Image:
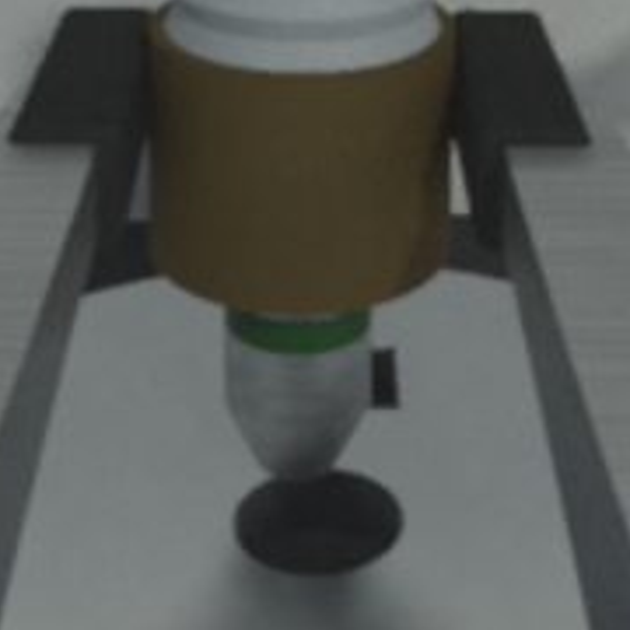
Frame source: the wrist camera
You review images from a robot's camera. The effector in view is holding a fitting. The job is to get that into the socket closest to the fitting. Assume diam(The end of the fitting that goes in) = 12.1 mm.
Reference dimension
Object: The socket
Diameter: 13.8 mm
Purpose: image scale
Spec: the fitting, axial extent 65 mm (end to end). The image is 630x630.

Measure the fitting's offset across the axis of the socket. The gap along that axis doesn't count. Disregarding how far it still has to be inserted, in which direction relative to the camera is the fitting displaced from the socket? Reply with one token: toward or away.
away
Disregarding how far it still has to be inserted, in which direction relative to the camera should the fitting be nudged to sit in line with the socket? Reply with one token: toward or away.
toward
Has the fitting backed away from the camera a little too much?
Yes
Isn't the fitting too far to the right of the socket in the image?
No
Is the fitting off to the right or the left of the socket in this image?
The left
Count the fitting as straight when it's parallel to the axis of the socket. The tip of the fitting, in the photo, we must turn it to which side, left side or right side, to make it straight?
right
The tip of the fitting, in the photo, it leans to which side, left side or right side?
left
